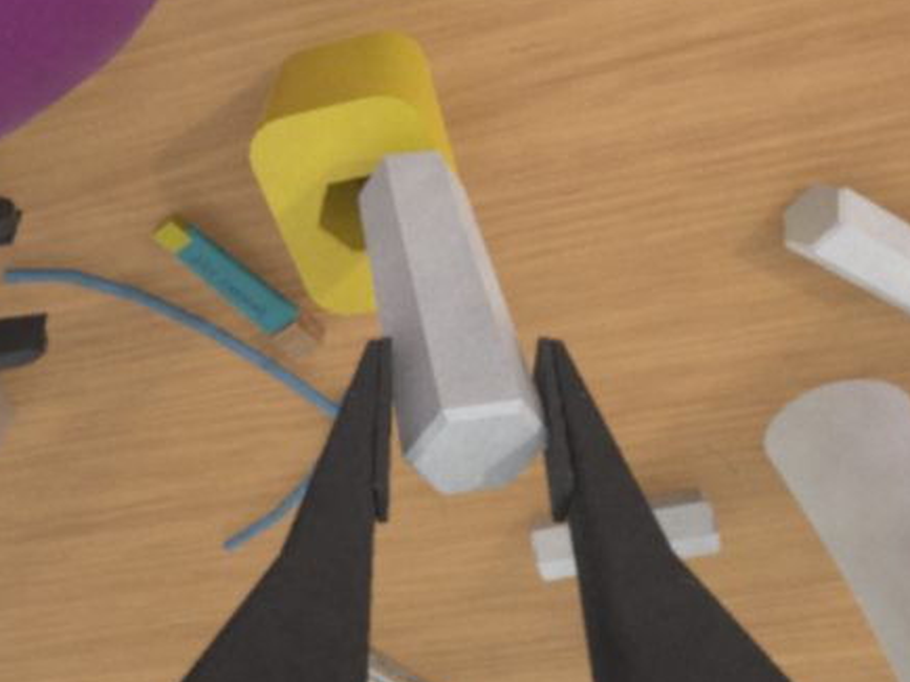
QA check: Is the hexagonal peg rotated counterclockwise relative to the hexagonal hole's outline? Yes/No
No

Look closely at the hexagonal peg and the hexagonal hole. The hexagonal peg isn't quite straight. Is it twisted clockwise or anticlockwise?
clockwise

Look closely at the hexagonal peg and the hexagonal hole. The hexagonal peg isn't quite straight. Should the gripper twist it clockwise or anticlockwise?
anticlockwise

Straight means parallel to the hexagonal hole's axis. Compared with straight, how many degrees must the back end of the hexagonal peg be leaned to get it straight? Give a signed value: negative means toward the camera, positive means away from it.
-2°

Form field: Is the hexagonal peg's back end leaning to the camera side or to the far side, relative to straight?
The back end leans 2° to the far side.

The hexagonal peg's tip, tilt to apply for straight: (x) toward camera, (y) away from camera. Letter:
y

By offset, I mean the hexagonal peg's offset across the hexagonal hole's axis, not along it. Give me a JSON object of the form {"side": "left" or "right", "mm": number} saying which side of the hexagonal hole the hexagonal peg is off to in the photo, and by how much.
{"side": "right", "mm": 9.9}

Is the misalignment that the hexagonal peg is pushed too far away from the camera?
No

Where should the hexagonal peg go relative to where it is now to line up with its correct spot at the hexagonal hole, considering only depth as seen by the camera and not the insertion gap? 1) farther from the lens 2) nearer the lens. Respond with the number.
1

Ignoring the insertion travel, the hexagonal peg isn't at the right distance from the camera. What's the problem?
It's too close to the camera.

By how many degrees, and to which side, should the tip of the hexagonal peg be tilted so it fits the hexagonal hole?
9° to the right
